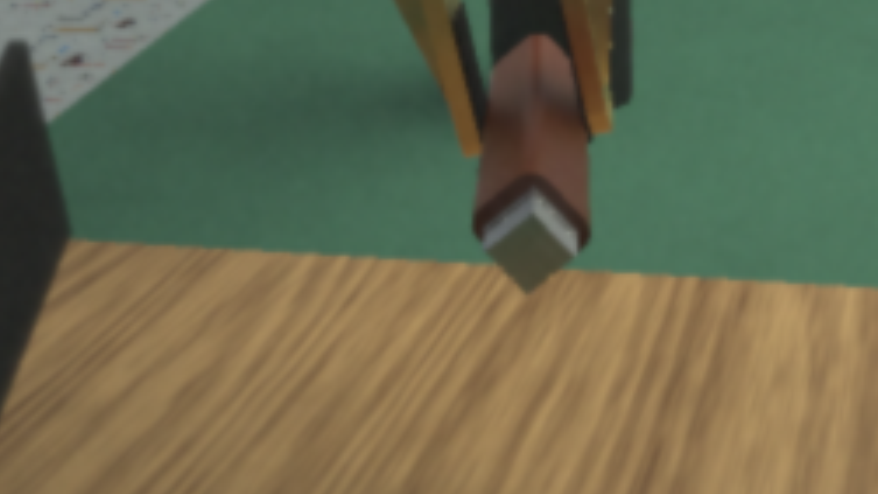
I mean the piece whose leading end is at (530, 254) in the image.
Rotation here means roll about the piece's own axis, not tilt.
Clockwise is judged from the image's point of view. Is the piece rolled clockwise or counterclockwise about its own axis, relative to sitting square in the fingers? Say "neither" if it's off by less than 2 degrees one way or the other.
Counterclockwise
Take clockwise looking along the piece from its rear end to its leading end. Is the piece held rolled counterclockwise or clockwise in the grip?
Clockwise
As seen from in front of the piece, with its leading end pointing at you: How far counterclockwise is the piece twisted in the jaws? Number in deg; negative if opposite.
29.4
